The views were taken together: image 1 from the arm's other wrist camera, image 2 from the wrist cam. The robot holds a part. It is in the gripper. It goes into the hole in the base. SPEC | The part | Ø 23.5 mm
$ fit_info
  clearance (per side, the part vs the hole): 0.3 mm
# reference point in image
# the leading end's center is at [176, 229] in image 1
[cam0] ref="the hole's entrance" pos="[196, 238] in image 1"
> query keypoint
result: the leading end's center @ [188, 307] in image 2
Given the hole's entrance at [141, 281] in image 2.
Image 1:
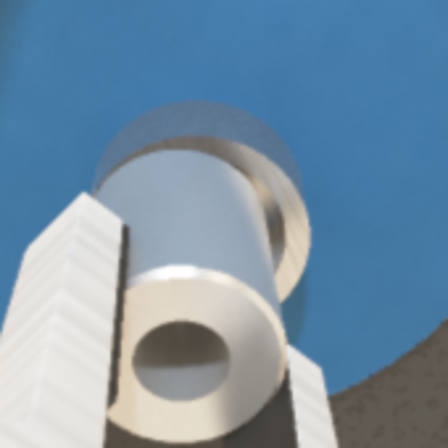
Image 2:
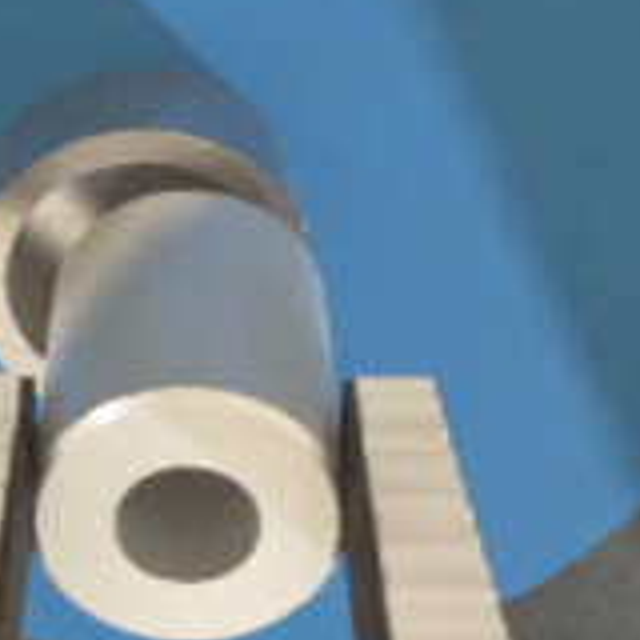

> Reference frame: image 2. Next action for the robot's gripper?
Tilt the part's tail end 3 deg to the right, pivoting on its leading end. Shift the part 4.0 mm to the left and 0.9 mm toward the viewer. Then guide it straight in.
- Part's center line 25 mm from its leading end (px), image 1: [180, 346]
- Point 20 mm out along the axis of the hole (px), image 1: [194, 322]
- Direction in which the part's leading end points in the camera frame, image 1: [0.00, -0.37, 0.93]
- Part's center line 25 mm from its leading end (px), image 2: [187, 500]
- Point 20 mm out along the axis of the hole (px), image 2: [149, 424]
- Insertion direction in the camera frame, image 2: [-0.04, -0.42, 0.91]
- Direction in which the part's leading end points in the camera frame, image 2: [0.02, -0.42, 0.91]
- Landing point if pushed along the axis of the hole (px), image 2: [186, 286]
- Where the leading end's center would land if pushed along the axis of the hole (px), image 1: [177, 217]
